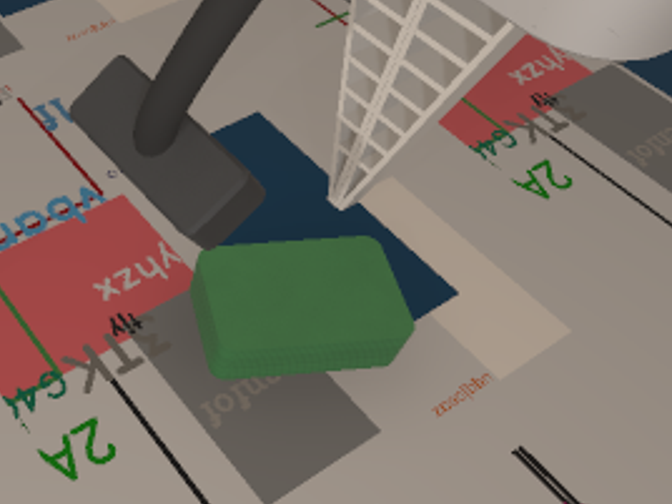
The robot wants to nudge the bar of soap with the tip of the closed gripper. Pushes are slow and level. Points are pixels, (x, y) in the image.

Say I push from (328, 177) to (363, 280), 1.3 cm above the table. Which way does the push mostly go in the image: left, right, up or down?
down

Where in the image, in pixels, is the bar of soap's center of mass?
(295, 306)

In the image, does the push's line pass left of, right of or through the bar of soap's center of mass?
Right of it

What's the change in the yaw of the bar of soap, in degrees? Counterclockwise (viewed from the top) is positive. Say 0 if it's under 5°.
-22
